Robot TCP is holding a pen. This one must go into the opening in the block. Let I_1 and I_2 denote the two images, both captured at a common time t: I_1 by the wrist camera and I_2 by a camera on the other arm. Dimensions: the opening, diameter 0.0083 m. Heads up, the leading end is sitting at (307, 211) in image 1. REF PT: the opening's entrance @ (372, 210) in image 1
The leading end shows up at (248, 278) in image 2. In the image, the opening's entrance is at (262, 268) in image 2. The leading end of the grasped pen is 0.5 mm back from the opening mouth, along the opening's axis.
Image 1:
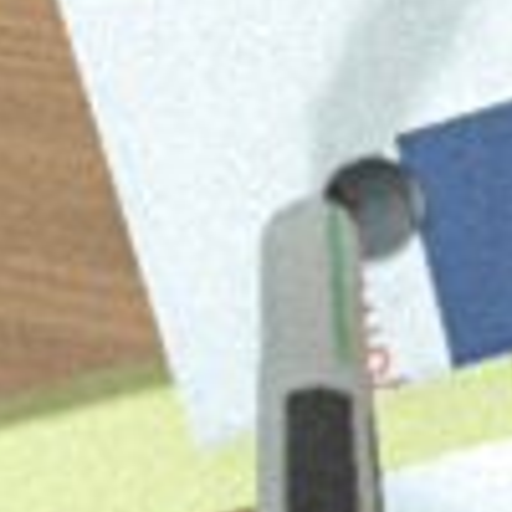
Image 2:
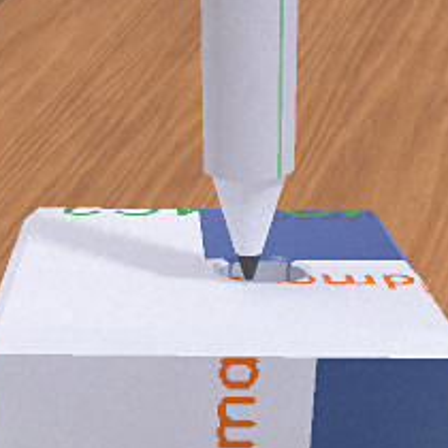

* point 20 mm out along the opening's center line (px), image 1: (400, 294)
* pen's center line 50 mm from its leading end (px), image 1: (316, 426)
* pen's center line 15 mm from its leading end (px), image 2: (249, 108)
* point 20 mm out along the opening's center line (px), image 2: (274, 42)
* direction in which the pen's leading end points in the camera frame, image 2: [0.05, 0.87, 0.50]
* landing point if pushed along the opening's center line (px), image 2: (248, 284)
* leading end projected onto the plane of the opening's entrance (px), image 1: (307, 209)
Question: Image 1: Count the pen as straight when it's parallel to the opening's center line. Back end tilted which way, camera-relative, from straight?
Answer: Toward the camera.
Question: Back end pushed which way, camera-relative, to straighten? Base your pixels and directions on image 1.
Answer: Away from the camera.
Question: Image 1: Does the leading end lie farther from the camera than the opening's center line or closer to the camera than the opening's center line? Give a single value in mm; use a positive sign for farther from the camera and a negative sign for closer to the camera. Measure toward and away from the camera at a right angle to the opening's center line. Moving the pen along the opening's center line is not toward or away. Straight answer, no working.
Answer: -2
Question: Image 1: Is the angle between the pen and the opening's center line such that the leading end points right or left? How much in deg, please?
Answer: right, 3°
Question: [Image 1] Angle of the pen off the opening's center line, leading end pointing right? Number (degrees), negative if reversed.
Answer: 3
